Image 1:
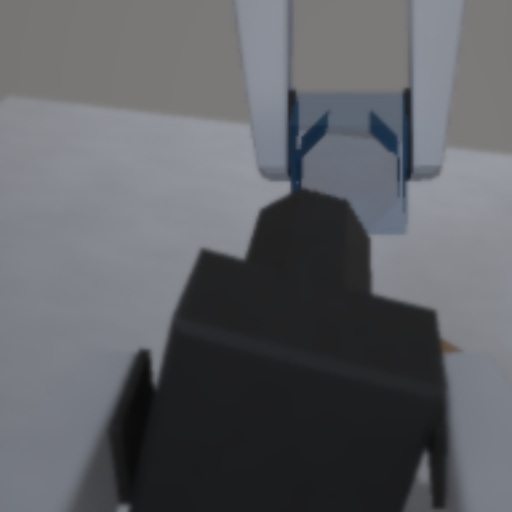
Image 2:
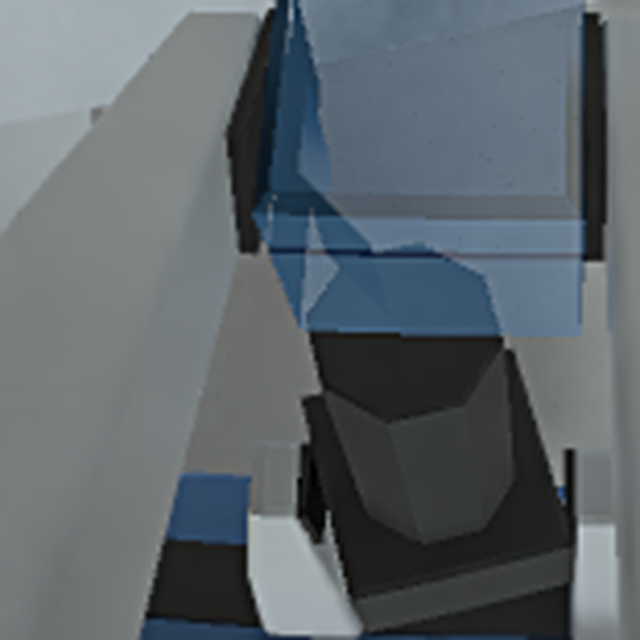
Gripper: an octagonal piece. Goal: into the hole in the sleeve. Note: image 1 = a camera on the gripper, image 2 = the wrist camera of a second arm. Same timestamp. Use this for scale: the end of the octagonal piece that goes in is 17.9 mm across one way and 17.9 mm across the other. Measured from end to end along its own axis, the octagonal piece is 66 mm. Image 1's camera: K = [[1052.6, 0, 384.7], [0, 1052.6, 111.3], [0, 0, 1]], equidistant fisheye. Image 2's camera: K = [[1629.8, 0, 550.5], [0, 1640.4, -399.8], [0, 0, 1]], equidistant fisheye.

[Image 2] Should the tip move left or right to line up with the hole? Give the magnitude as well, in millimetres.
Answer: right, 5.6 mm
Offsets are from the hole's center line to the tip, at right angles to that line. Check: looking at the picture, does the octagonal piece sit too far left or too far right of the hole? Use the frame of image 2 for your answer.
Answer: Too far left
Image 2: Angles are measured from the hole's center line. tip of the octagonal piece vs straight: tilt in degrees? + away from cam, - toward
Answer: +3°
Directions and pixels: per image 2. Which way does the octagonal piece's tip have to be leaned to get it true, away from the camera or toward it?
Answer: Toward
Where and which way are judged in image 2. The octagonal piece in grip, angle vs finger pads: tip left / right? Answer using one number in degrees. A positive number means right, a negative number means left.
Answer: 0
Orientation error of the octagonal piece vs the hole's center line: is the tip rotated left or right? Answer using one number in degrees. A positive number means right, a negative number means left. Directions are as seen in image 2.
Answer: 1
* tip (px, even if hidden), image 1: [309, 244]
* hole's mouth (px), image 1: [348, 180]
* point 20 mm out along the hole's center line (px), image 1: [347, 221]
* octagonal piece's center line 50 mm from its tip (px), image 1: [287, 396]
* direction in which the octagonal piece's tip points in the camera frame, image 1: [-0.02, -0.22, 0.97]
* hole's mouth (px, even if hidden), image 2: [444, 208]
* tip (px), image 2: [403, 328]
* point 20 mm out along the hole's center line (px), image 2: [458, 294]
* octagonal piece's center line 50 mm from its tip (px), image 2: [435, 479]
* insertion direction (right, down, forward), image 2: [0.00, -0.70, -0.71]
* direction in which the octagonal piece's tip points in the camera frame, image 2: [0.00, -0.74, -0.67]
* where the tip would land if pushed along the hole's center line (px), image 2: [372, 207]
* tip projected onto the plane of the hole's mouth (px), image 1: [317, 180]
